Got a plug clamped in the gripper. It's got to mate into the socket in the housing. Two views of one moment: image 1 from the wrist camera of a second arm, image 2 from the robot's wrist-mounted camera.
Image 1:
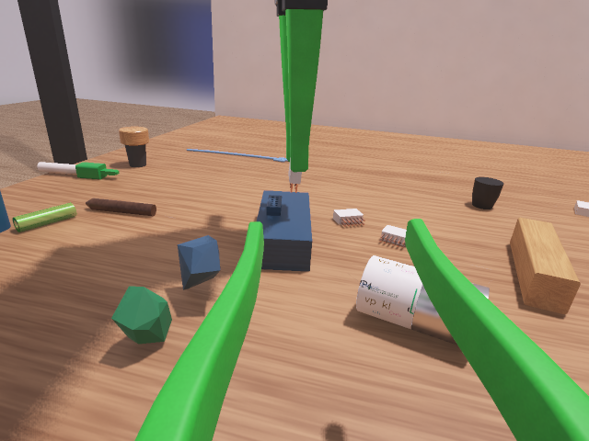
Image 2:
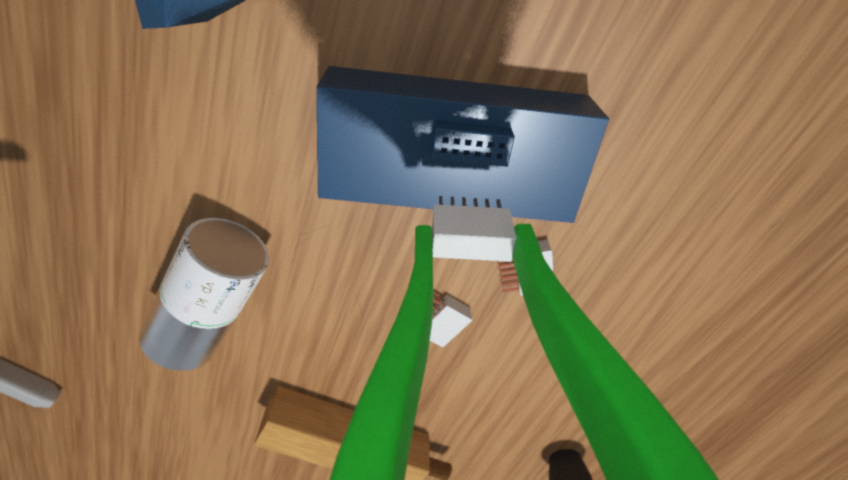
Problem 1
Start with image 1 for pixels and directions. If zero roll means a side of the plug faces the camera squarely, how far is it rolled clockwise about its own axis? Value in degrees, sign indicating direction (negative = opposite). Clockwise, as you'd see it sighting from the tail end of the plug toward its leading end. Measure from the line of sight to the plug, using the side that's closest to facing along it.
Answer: -4
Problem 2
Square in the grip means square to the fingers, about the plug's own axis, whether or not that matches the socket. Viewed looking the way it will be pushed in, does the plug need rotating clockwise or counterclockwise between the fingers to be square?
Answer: counterclockwise
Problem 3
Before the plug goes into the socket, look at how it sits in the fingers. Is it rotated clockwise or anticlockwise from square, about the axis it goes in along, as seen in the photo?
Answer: It's rotated clockwise from square.
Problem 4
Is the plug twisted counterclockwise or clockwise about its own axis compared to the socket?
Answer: Counterclockwise
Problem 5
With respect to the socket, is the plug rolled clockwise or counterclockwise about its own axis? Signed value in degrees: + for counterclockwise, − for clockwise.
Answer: 3
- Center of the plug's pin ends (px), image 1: (293,188)
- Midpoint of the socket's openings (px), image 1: (274,200)
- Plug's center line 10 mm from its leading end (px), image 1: (294,175)
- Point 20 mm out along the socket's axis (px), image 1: (275,175)
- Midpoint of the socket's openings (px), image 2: (472,148)
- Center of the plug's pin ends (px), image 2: (468,203)
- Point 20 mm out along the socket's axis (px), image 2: (478,178)
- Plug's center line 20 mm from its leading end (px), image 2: (473,243)
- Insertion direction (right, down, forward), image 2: [0.01, -0.56, 0.83]
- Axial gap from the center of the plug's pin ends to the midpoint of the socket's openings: 10.6 mm
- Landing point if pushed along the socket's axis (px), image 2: (466,187)
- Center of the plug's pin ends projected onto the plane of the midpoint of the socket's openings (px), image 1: (292,201)
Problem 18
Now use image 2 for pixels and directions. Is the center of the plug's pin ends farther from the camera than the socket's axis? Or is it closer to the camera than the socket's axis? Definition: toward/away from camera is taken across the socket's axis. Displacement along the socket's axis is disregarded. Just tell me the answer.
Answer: Farther
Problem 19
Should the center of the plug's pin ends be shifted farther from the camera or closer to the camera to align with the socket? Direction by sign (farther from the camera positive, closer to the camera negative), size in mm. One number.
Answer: -12.9
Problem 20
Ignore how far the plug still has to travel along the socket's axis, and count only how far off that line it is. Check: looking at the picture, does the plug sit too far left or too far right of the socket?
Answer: Too far left
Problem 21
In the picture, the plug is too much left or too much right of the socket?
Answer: Too much left
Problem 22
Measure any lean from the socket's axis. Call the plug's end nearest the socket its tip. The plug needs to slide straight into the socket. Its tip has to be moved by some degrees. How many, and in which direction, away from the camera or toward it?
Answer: 3 degrees, away from the camera.
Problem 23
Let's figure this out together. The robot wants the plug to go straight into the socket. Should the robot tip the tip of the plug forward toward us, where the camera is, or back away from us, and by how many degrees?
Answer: Back away from us, 3 degrees.
